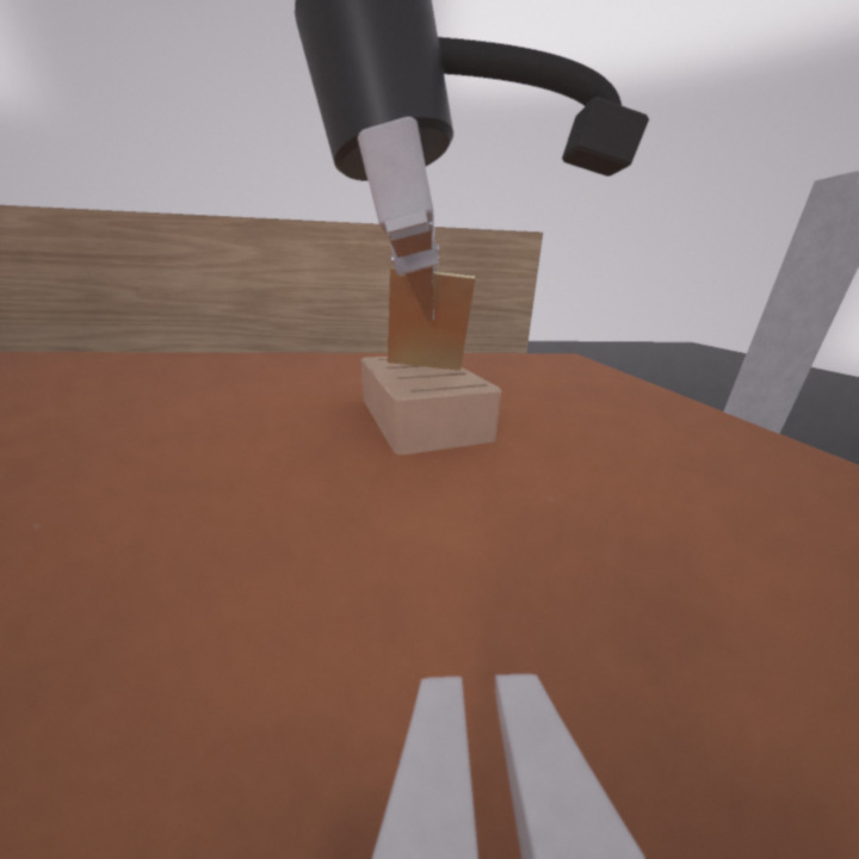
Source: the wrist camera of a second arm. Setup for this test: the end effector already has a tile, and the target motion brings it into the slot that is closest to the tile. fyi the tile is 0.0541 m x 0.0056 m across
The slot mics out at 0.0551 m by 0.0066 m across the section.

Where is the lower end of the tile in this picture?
x=424, y=365
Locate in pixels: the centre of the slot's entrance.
x=433, y=375
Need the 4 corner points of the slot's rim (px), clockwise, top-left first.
x=396, y=376, x=464, y=372, x=468, y=374, x=398, y=379
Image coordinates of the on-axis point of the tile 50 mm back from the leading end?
x=430, y=294
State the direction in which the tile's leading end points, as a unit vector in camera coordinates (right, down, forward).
[-0.10, 0.81, 0.57]
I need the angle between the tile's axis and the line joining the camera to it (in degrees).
66.1 deg
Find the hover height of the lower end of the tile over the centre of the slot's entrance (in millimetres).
8 mm
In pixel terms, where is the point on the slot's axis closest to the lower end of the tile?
x=433, y=365
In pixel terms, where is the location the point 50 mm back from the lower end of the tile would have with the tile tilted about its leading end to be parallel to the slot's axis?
x=425, y=292
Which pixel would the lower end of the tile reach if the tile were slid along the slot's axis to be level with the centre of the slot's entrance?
x=424, y=375
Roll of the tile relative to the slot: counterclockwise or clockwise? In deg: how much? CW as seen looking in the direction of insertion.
clockwise, 21.5 deg
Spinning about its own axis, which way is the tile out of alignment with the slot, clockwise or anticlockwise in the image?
It's out clockwise.
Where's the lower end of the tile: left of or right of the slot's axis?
left
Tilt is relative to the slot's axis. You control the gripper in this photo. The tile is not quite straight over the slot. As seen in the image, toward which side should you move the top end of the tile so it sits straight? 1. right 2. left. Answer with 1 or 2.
2
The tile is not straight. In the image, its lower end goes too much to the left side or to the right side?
left
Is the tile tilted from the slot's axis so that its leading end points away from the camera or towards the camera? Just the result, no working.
away
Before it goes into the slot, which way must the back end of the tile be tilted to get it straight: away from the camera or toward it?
The back end must be tilted 11.0° away from the camera.
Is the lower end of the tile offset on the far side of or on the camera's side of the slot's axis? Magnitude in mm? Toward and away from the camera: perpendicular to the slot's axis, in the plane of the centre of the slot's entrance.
Can't tell exactly from this view: probably between 13 mm to the camera's side and 2 mm to the far side. A closer look or another angle would help.
